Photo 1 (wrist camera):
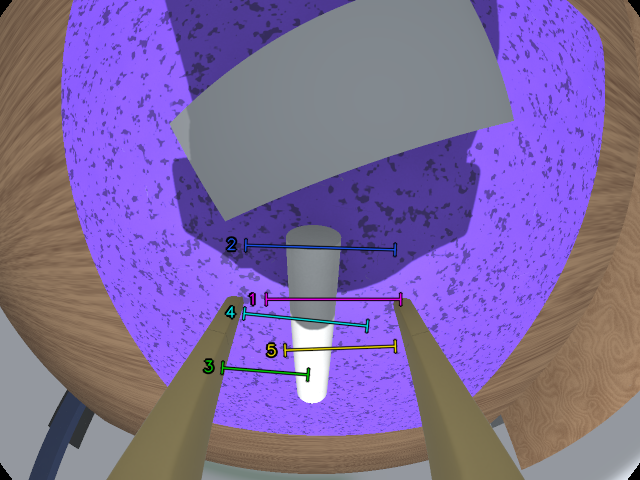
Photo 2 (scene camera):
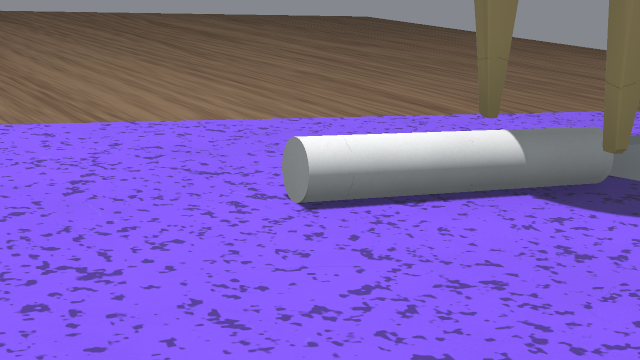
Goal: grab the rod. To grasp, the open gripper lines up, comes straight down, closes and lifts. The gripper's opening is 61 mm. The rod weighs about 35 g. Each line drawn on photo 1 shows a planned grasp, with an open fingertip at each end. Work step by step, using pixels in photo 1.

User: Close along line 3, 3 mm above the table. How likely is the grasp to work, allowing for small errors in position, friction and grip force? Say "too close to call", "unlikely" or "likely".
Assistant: Open fingertips: (222, 367) and (308, 374)
Way in: a finger hits the rod at (311, 397).
Answer: unlikely
